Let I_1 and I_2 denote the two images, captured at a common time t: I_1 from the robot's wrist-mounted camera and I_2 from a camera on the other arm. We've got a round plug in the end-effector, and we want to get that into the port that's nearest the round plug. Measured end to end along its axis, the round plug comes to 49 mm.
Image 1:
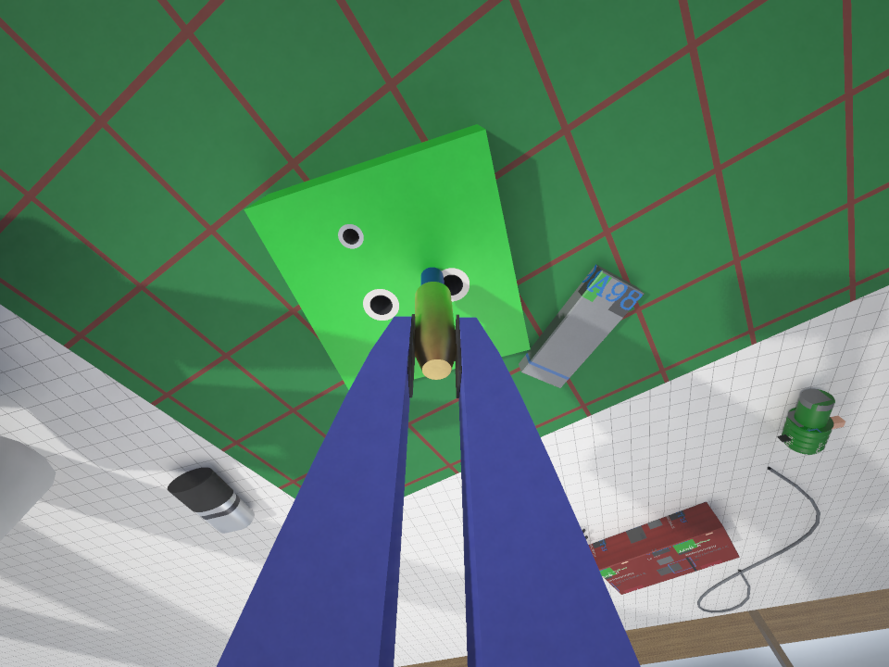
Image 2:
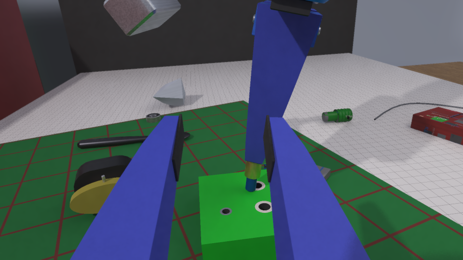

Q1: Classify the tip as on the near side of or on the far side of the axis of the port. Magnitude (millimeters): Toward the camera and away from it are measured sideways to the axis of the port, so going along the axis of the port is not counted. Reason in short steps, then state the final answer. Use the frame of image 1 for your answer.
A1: Image 1: tip at (432, 275), port at (451, 285)
Image 2: tip at (250, 189), port at (256, 185)
Let g be the gap along the axis, d the offset away from image 1's camera, and s the offset to the right in image 1
s ≈ -7.1 mm
In image 1 it looks -4.7 mm out along the axis: 0.43 g + 0.9 d + 0.05 s = -4.7
In image 2 it looks -3.3 mm out along the axis: 0.84 g - 0.01 d + 0.55 s = -3.3
Solving: g = 0.7 mm, d = -5.1 mm
=> 5.1 mm to the near side

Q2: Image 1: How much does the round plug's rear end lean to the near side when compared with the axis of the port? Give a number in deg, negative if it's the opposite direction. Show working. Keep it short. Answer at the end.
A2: If it were straight, the round plug would be seen about 24° from end-on
It's seen about 32° from end-on
Its rear end leans 32 - 24 = 8° to the far side, so its tip points to the near side
=> -8

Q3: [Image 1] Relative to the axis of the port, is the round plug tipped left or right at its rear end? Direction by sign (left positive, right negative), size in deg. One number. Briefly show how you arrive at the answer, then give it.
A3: Tip at (432, 275)
30 mm back along its center line: (434, 326)
If it were straight, that would be at (433, 315)
The difference has a component of 0.3 px right
At about 3.21 px/mm, that's 0.3 / 3.21 = 0.1 mm
Its rear end leans asin(0.1 / 30) = 0° that way
=> 0
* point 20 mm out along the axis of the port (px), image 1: (454, 310)
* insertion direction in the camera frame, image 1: [-0.04, -0.54, 0.84]
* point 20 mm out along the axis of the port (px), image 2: (256, 164)
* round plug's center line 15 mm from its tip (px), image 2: (252, 173)
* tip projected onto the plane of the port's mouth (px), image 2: (250, 190)
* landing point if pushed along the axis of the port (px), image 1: (432, 274)

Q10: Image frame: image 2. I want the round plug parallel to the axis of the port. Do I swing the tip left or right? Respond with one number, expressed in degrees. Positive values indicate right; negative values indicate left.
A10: 8

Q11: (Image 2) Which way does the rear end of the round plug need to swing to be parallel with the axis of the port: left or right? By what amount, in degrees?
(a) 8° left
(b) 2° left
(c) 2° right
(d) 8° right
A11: a

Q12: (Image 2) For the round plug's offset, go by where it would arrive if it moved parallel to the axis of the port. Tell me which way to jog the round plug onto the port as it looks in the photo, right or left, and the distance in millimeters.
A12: Right, 5.3 millimeters

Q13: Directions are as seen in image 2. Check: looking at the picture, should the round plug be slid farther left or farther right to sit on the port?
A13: Farther right
